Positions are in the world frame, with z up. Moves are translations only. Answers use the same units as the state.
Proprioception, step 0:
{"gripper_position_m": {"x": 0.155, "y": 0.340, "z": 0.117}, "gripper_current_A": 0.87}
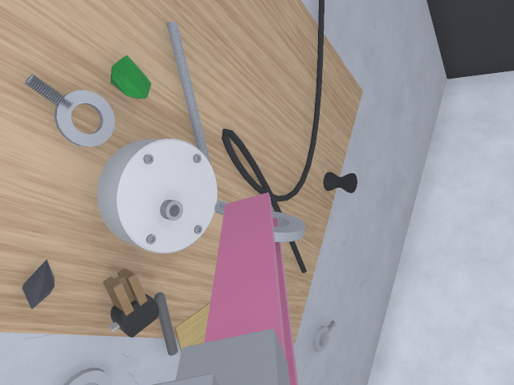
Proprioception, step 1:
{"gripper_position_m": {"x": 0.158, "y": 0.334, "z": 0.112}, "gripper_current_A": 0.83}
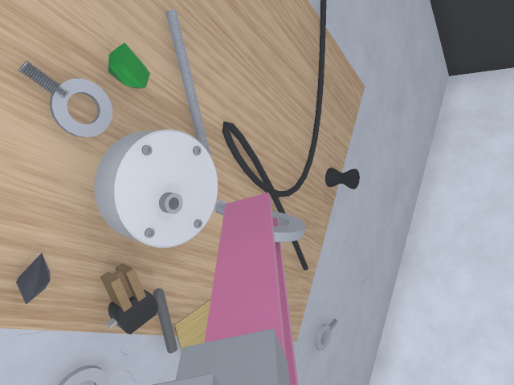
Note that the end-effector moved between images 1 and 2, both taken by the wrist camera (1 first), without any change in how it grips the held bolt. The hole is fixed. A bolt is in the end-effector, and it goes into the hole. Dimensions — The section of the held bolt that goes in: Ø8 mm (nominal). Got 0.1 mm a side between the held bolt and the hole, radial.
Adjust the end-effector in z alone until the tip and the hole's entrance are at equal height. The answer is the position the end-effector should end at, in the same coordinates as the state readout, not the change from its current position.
{"x": 0.158, "y": 0.334, "z": 0.064}
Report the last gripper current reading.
0.83 A
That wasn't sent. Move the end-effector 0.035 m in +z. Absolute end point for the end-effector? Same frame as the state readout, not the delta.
{"x": 0.158, "y": 0.334, "z": 0.147}
